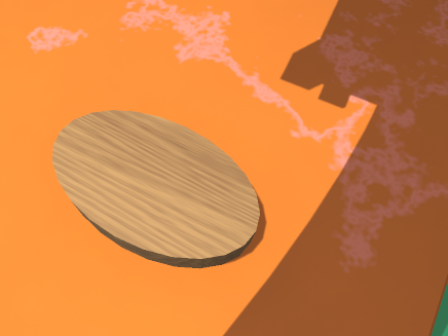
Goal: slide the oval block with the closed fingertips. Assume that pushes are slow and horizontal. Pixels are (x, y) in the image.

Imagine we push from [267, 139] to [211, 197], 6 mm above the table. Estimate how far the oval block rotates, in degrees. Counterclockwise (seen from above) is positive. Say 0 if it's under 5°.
-19
